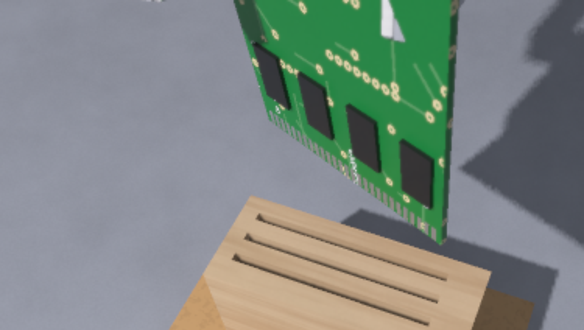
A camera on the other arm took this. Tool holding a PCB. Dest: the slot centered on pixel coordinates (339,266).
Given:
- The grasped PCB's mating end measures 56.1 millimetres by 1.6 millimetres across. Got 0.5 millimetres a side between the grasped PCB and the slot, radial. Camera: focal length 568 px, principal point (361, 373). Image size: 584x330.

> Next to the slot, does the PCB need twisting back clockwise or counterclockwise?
counterclockwise
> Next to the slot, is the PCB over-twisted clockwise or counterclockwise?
clockwise
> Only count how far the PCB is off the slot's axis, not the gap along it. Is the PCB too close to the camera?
No.
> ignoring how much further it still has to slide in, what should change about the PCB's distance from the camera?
make it closer
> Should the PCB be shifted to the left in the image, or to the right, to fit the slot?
It should be shifted to the left.
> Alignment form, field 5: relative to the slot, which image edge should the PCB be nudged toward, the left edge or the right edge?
Left edge
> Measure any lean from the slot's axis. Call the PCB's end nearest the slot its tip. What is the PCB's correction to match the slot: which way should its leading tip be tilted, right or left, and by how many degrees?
Left, 7 degrees
